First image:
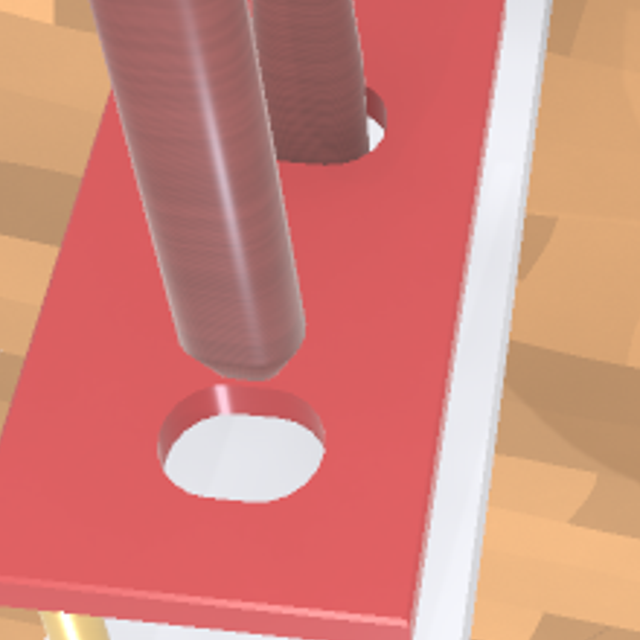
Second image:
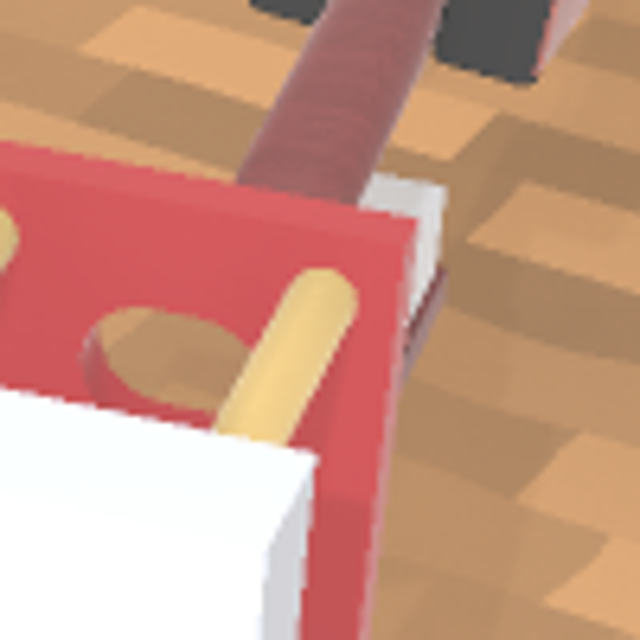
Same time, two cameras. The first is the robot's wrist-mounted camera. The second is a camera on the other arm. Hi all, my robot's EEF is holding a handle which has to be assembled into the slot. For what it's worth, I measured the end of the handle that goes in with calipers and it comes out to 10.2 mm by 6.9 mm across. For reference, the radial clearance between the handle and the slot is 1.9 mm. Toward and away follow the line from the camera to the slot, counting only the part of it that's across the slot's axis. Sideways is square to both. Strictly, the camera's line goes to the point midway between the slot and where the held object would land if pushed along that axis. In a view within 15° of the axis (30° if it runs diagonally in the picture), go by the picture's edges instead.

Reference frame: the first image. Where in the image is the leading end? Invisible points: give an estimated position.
[247, 357]
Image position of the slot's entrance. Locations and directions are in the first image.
[241, 442]
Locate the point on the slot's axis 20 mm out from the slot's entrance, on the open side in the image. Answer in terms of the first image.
[216, 303]
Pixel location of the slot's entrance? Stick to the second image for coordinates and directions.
[189, 345]
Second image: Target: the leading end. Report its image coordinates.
[249, 285]
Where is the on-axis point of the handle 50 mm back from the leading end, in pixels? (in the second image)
[388, 7]
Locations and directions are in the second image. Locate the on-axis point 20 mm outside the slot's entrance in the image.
[261, 221]
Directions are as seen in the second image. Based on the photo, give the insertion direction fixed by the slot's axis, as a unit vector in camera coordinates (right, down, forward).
[-0.36, 0.57, -0.74]
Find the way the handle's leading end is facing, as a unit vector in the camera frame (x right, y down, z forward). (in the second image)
[-0.33, 0.58, -0.74]
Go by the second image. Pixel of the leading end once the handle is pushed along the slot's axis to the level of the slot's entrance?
[207, 359]
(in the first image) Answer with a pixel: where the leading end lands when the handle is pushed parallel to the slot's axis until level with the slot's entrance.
[260, 435]
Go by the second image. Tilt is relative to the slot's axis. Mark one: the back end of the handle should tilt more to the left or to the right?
right
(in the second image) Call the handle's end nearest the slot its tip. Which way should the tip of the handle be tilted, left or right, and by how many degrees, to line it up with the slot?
Left, 2 degrees
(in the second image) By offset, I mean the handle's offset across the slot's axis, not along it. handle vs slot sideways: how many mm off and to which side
2 mm, right
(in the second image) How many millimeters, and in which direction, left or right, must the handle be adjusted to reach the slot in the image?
2 mm, left
